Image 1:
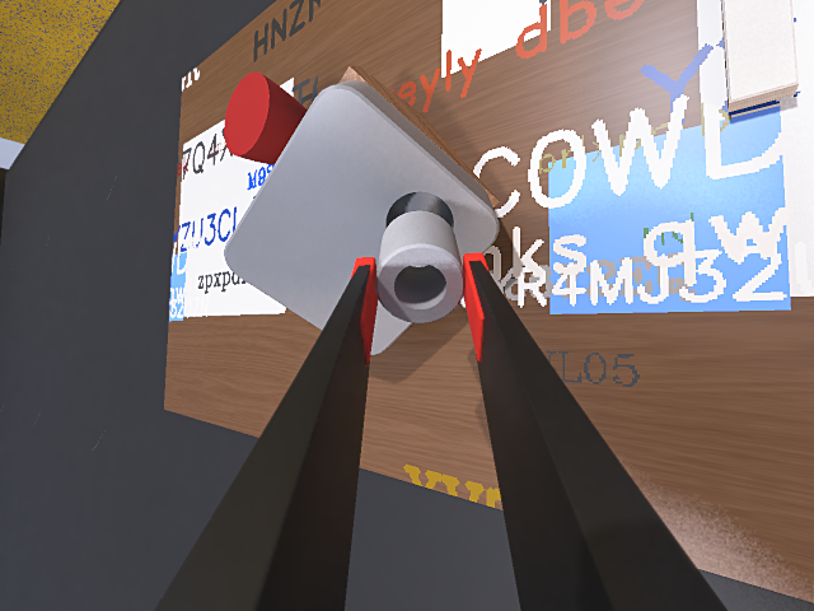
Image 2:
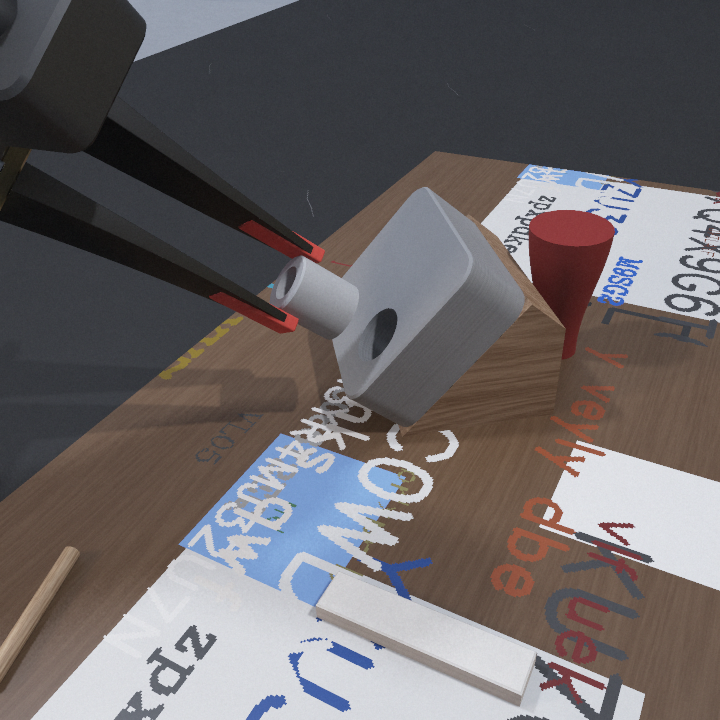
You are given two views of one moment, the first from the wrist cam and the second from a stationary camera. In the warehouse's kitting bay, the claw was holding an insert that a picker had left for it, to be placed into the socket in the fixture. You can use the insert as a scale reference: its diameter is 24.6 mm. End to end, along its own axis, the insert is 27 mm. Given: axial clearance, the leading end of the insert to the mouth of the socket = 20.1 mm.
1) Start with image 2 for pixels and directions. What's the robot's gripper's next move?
It's lined up and straight, so slide it straight in.

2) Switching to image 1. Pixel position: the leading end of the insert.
(418, 247)

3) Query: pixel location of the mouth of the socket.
(419, 225)

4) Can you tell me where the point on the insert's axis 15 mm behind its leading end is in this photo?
(419, 268)

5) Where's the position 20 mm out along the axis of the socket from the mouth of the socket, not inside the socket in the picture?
(418, 247)

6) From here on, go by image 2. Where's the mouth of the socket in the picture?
(377, 334)

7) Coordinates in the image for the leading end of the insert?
(340, 312)

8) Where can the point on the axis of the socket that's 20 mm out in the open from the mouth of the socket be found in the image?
(340, 312)

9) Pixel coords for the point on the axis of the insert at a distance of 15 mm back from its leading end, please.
(310, 295)

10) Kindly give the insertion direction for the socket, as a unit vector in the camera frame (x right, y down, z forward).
[0.76, 0.44, 0.48]

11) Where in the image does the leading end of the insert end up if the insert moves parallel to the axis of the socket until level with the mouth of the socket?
(377, 334)

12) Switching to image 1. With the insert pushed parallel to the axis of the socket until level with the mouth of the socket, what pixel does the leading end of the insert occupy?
(420, 225)
